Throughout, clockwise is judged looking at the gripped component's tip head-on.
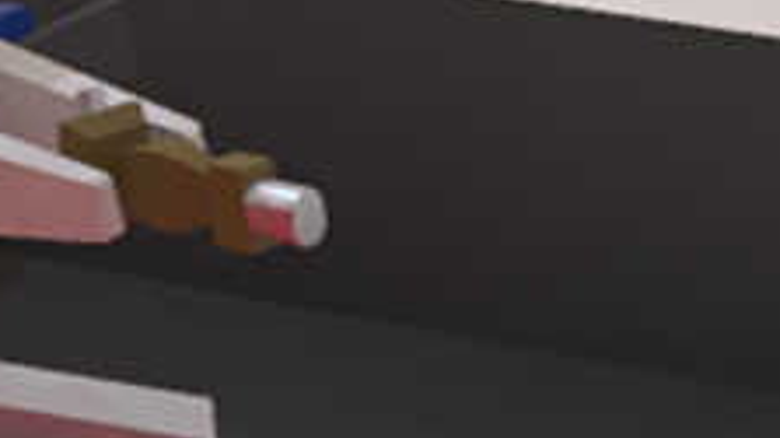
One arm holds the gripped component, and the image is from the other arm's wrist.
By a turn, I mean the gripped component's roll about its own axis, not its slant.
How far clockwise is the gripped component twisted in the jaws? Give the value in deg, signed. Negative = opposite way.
9
